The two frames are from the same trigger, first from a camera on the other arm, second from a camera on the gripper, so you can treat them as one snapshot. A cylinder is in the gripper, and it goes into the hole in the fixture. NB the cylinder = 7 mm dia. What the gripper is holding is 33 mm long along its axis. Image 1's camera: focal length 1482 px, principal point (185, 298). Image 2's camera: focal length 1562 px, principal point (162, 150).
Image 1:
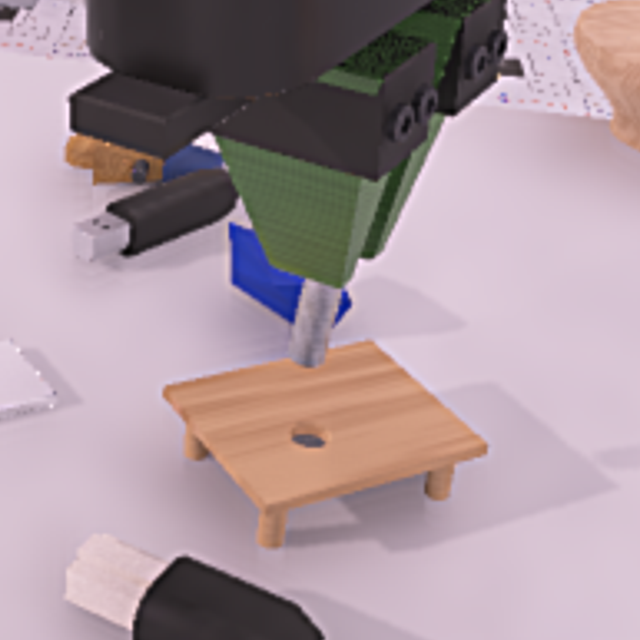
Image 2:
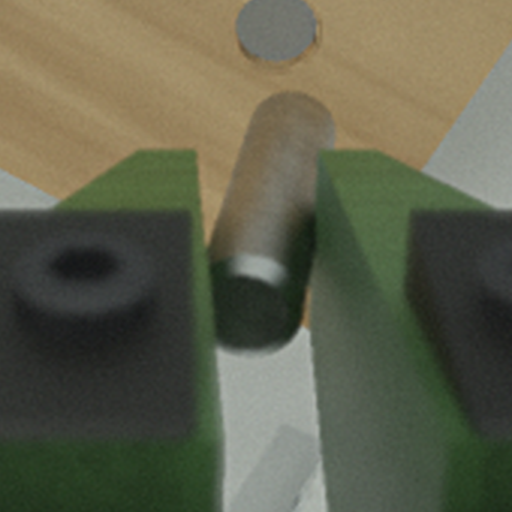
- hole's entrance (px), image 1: (309, 434)
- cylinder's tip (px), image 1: (304, 360)
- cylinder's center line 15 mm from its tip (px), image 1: (322, 289)
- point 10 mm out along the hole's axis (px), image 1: (316, 390)
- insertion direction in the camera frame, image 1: [-0.08, 0.86, 0.50]
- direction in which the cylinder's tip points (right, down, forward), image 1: [-0.17, 0.87, 0.46]
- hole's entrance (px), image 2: (276, 32)
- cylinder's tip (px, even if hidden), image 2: (292, 129)
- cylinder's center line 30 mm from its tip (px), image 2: (251, 289)
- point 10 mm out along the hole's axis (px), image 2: (275, 72)
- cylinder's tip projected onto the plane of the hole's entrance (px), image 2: (292, 57)
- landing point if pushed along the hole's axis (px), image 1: (294, 433)
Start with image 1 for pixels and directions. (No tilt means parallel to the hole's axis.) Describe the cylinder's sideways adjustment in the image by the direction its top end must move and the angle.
Left, 5.1°
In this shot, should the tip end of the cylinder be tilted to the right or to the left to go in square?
It should be tilted to the right.
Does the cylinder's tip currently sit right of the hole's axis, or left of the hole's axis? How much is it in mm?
left, 2.8 mm
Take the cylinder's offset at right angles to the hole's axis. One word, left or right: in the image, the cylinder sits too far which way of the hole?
left
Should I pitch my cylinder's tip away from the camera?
Yes.
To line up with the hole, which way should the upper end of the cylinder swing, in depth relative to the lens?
Toward the lens
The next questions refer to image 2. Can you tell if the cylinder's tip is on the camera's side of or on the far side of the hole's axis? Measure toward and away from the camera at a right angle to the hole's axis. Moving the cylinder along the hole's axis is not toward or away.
far side
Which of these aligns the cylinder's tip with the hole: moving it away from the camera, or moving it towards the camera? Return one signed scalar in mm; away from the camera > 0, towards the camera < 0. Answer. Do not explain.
-2.4
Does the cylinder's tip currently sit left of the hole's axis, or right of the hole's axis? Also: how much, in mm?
right, 1.5 mm
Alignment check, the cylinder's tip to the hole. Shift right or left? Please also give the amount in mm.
left, 1.5 mm
